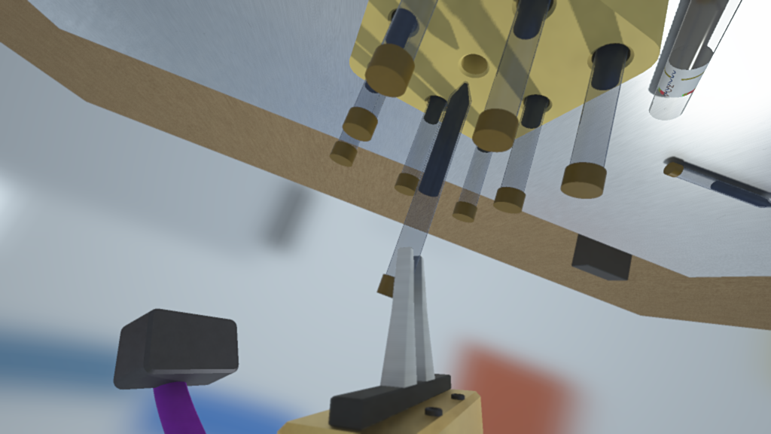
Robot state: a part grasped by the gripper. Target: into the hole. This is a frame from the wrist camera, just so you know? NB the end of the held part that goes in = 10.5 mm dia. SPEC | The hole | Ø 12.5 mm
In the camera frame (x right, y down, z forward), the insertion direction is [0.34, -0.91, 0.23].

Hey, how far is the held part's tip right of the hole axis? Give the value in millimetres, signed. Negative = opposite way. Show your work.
Tip at [466, 83], hole at [473, 66]
Gap along the axis ≈ 9.9 mm
Pushed straight in, it lands at [471, 66]
Its miss has a component of 1.7 px left
Scale that way ≈ 2.13 px/mm
Offset = 1.7 / 2.13 = 0.8 mm
So: -0.8
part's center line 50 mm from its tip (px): [433, 178]
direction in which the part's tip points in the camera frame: [0.34, -0.91, 0.23]
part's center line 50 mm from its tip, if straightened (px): [433, 178]
